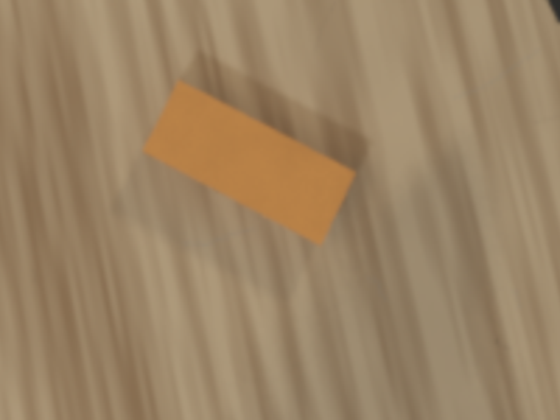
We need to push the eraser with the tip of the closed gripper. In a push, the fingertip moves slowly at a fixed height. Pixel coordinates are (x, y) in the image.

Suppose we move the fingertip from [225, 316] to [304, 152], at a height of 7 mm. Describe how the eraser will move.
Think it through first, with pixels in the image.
In the image, it goes mostly up.
The center of mass is at [247, 161].
The push's line passes right of the center of mass.
Pushing up, right of the center of mass, turns it counterclockwise.
Answer: It slides, and turns counterclockwise by about 55° (seen from above).
